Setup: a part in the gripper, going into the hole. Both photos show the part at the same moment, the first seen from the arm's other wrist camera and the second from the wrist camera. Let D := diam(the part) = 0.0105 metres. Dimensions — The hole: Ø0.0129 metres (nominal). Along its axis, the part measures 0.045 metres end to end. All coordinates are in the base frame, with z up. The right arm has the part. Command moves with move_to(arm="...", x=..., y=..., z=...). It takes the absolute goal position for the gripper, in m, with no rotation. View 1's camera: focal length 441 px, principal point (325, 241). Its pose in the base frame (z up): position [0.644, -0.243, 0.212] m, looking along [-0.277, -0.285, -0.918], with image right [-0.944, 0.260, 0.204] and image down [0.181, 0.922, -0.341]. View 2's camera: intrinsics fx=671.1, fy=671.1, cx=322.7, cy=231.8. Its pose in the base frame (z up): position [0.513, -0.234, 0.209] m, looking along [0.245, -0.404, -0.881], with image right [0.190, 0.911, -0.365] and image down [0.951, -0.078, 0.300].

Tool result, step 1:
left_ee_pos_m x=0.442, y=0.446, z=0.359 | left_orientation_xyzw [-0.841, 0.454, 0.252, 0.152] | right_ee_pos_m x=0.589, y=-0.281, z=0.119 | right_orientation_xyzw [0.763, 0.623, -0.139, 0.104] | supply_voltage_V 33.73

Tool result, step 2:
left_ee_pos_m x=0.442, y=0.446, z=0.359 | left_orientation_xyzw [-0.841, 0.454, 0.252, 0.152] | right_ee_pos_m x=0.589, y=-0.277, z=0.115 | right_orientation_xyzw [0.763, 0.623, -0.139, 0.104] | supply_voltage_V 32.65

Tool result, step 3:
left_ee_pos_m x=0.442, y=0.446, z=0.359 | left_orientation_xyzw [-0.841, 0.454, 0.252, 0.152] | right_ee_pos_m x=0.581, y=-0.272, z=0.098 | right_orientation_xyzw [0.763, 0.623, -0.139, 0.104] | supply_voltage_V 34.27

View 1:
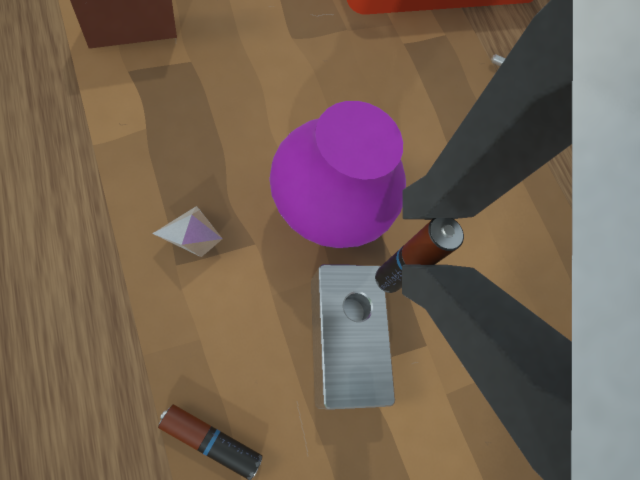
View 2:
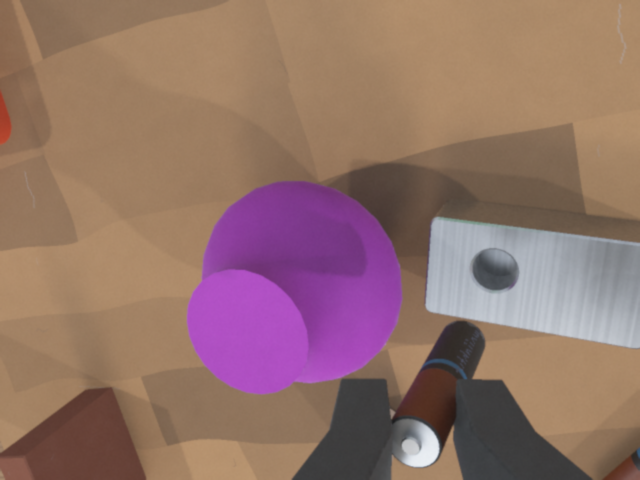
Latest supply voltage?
34.27 V
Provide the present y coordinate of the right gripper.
-0.272 m
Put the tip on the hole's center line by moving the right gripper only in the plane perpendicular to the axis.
move_to(arm="right", x=0.580, y=-0.271, z=0.098)
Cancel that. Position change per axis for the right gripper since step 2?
x=-0.008, y=0.005, z=-0.017
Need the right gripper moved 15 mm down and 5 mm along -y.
move_to(arm="right", x=0.581, y=-0.277, z=0.083)
